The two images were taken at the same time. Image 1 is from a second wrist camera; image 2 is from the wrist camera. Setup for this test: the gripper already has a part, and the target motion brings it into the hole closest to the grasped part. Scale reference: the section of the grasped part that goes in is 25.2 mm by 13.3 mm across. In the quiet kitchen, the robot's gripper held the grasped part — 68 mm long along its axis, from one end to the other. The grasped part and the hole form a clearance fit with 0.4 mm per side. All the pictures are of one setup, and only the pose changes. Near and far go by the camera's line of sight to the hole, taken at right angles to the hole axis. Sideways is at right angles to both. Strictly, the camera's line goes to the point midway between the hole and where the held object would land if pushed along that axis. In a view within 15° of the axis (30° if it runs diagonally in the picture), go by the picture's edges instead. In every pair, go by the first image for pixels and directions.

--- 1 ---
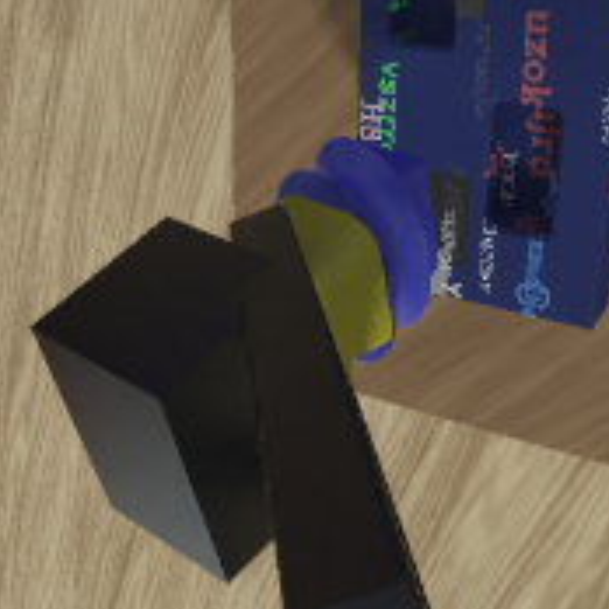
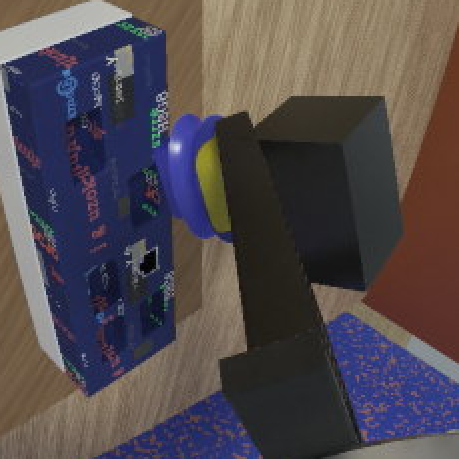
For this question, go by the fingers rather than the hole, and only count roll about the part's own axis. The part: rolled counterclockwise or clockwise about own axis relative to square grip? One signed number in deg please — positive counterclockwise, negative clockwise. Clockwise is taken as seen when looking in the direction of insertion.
-10
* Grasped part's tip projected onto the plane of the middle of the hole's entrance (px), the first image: [465, 157]

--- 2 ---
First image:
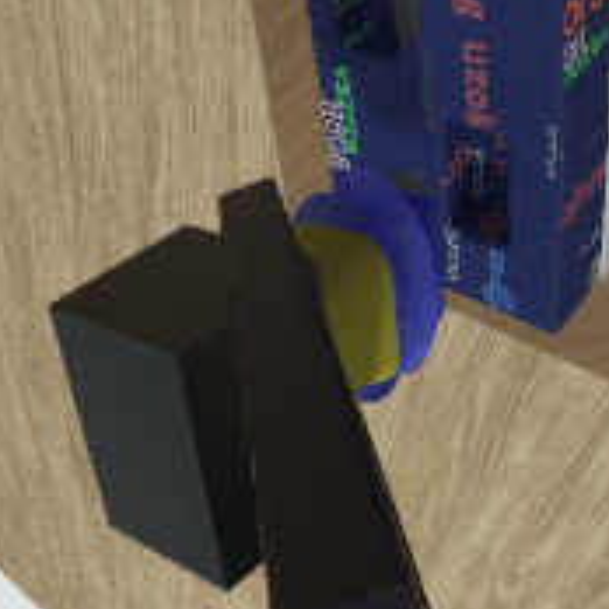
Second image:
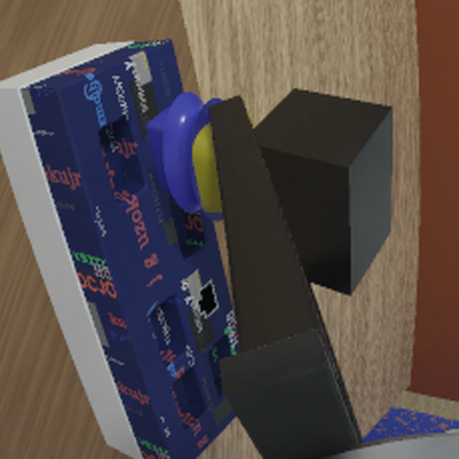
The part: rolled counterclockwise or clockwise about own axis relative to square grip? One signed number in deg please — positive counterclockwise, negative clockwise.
-5
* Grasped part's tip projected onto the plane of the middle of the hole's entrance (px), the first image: [462, 199]

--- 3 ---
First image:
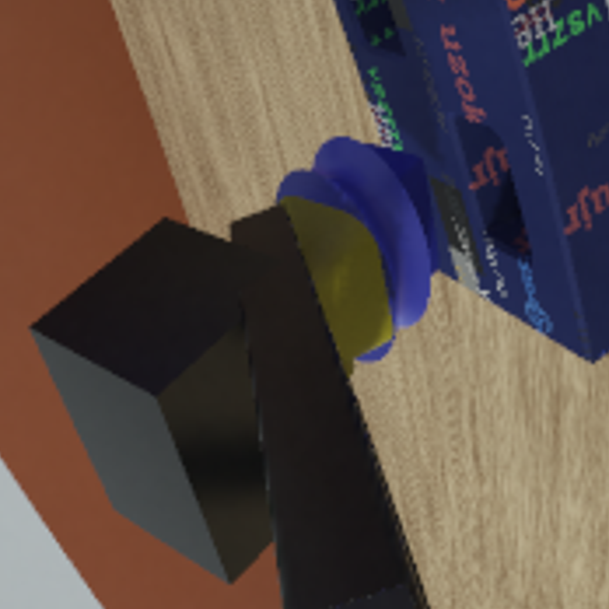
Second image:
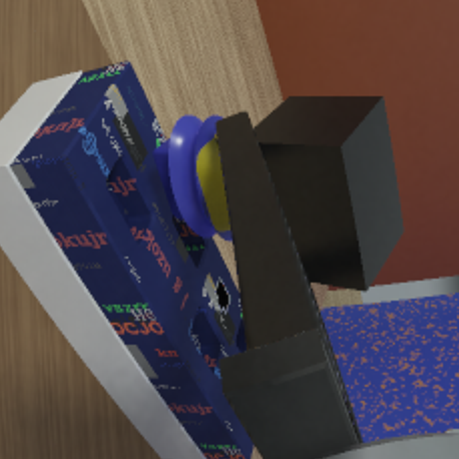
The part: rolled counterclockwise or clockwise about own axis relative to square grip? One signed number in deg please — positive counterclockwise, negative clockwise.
-9
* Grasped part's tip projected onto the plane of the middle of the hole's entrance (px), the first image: [454, 172]

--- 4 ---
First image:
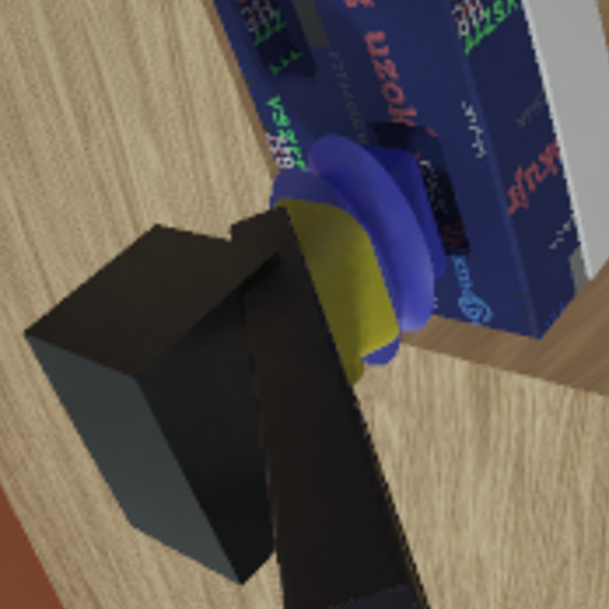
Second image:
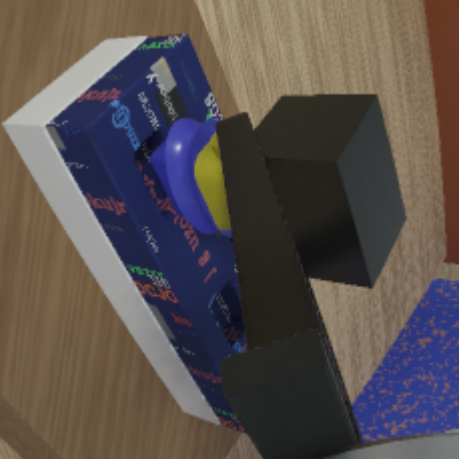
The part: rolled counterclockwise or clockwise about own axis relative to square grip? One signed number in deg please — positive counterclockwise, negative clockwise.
0
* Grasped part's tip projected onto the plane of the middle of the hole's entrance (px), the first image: [418, 190]

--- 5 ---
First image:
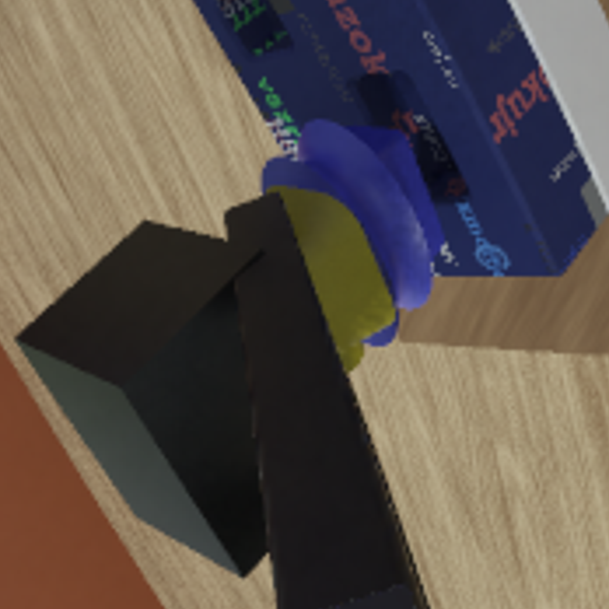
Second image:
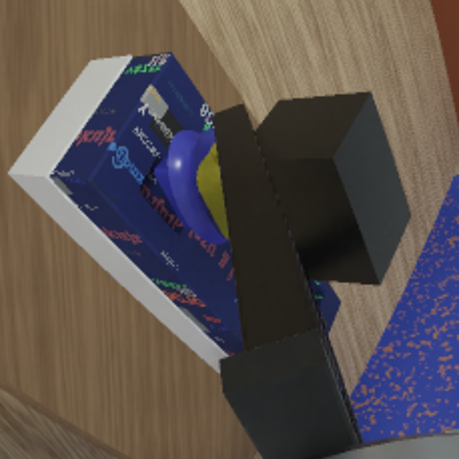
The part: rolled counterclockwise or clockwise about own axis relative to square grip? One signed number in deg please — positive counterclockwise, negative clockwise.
0
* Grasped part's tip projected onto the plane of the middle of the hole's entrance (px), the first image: [419, 161]

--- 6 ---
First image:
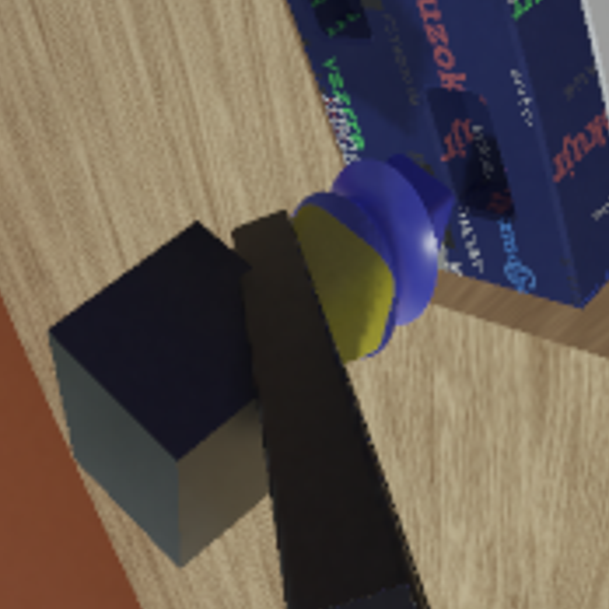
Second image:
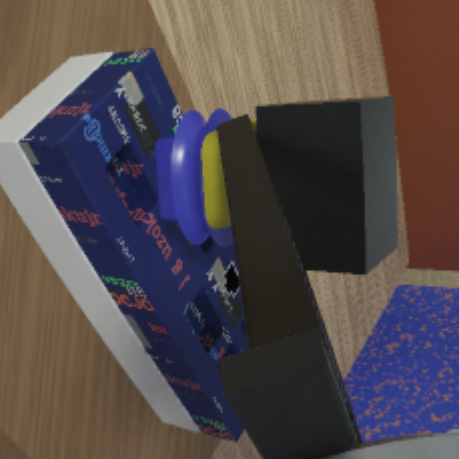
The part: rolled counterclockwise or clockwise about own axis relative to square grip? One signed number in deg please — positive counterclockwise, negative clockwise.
-31
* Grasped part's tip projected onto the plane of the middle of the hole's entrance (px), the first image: [468, 169]
